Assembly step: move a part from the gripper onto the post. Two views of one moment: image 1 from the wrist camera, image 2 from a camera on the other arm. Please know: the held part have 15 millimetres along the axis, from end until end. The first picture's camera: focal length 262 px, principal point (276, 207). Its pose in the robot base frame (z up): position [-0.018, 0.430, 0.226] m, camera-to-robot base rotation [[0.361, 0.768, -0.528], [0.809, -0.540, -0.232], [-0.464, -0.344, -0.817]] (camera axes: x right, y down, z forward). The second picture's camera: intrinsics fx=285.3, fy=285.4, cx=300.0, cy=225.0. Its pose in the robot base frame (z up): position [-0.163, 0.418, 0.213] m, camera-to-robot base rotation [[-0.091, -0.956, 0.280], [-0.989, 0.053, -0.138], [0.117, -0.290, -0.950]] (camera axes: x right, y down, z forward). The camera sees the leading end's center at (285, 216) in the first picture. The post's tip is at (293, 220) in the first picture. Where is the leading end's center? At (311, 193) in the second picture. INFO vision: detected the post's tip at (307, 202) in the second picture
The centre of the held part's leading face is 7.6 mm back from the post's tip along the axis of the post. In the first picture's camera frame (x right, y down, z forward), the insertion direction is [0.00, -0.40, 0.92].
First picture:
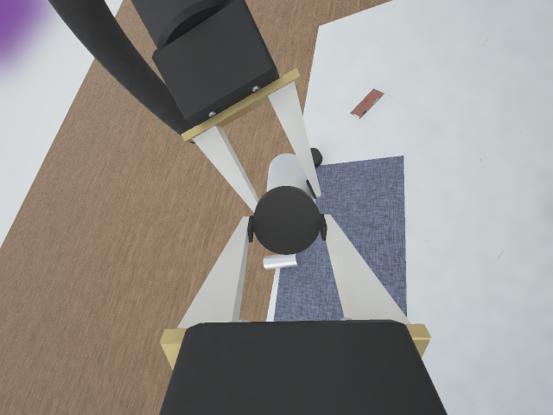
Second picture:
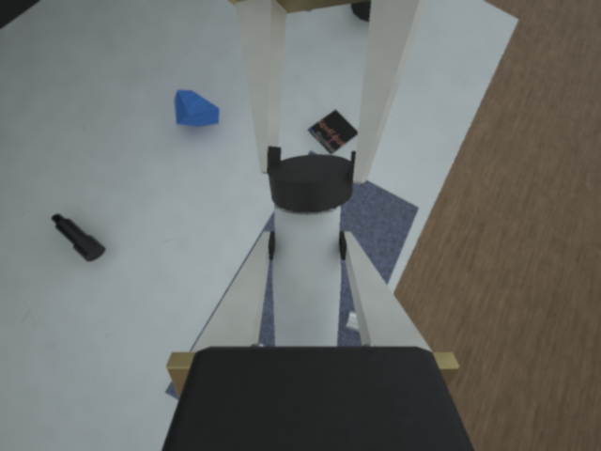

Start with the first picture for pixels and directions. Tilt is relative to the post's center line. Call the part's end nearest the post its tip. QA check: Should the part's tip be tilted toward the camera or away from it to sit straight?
The tip should be tilted 10° toward the camera.
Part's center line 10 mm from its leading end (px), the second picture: (310, 175)
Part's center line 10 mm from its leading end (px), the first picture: (286, 220)
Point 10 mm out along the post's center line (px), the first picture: (294, 227)
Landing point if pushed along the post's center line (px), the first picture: (285, 212)
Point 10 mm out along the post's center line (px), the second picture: (307, 185)
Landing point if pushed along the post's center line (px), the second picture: (311, 207)
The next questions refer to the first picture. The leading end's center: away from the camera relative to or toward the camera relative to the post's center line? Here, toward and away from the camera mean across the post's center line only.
Toward
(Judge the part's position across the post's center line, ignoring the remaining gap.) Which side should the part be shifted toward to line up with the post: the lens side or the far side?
the far side
